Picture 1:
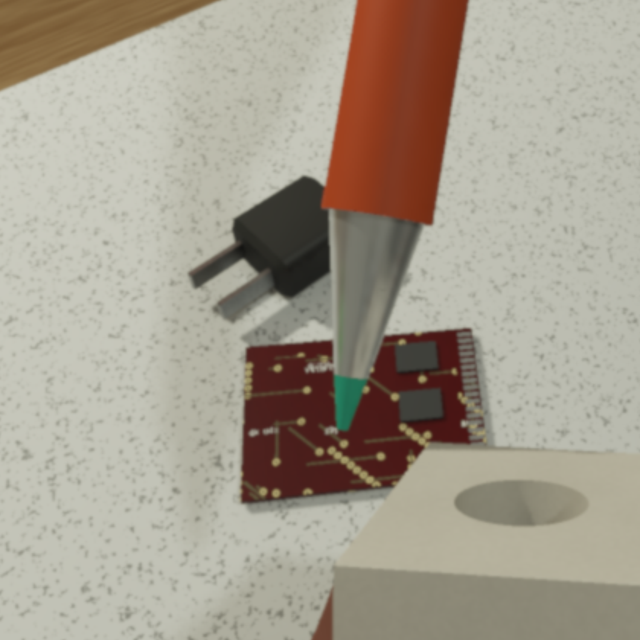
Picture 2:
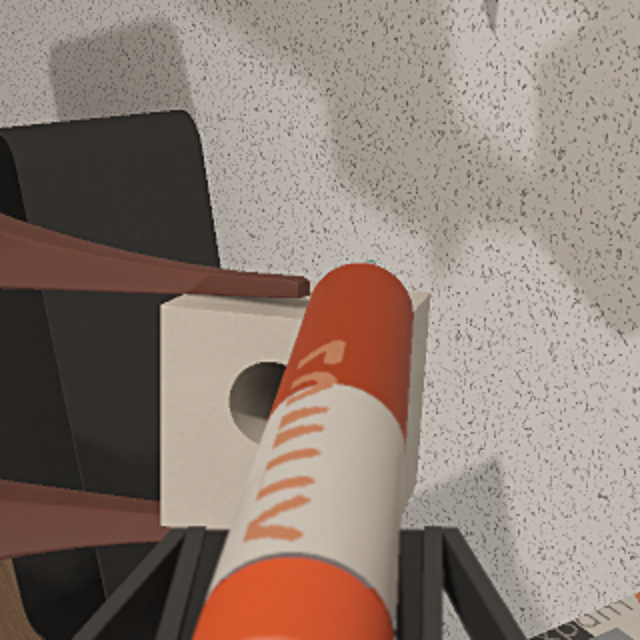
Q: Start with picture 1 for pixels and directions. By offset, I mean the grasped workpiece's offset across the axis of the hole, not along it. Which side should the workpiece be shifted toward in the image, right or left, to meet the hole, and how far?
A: Right, 24.6 mm
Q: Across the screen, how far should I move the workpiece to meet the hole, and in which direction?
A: 24.6 mm to the right
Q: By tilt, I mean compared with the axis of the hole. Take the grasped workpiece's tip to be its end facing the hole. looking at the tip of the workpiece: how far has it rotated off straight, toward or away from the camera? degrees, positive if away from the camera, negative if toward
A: -6°
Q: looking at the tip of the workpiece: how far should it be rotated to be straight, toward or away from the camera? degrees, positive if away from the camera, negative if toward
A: +6°
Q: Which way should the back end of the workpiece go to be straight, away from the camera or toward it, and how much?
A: Toward the camera, 6 degrees.
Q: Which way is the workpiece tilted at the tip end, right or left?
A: Left
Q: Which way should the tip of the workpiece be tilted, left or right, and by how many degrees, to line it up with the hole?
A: Right, 8 degrees
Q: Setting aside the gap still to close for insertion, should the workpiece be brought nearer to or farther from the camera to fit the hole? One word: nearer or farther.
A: nearer
